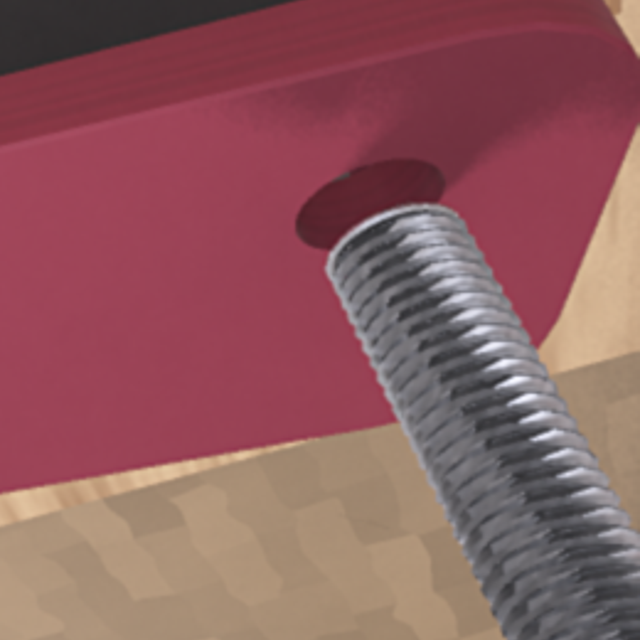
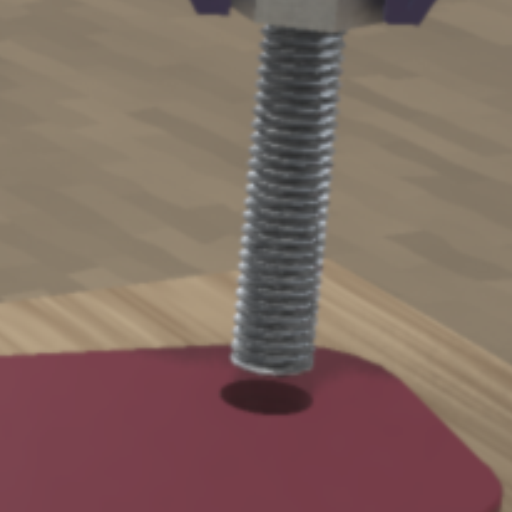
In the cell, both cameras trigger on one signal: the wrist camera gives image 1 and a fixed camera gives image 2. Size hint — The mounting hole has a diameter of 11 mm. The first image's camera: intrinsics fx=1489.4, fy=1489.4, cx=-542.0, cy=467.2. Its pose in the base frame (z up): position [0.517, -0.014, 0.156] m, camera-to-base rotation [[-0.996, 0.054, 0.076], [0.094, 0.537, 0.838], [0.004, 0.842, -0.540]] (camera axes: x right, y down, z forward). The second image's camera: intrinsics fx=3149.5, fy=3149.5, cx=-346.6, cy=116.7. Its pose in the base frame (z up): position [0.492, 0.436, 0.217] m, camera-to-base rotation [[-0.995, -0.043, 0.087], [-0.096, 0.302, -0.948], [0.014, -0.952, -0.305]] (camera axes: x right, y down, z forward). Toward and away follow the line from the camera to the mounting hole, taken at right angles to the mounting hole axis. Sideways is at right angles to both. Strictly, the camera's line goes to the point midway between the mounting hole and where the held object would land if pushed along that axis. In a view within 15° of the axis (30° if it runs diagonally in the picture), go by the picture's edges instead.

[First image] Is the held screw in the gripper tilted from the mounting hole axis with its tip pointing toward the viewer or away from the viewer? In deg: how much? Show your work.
If it were straight, the held screw would be seen about 56° from end-on
It's seen about 55° from end-on
Its back end leans 56 - 55 = 1° toward the viewer, so its tip points away from the viewer
So: away, 1 degree
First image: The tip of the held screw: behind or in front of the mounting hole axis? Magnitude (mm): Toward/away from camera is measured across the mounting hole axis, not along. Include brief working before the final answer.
The first image: tip at (391, 243), mounting hole at (368, 206)
The second image: tip at (271, 363), mounting hole at (266, 397)
Let g be the gap along the axis, d the offset away from the first image's camera, and s the offset to the right in the first image
s ≈ 0.4 mm
In the first image it looks 3.4 mm out along the axis: 0.82 g + 0.58 d = 3.4
In the second image it looks 4.0 mm out along the axis: 0.93 g - 0.29 d + 0.25 s = 4.0
Solving: g = 4.2 mm, d = 0.0 mm
So: 0.0 mm
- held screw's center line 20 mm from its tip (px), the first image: (496, 444)
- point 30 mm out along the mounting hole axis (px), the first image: (509, 521)
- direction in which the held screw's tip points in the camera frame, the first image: [-0.02, -0.82, 0.58]
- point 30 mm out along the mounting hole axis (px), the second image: (285, 157)
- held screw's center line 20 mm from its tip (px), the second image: (286, 202)
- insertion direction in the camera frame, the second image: [-0.01, 0.95, 0.30]
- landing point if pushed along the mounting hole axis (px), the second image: (268, 396)
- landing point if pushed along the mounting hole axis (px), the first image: (373, 204)
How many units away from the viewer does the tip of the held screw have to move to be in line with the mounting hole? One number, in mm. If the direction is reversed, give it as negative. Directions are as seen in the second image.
-0.3
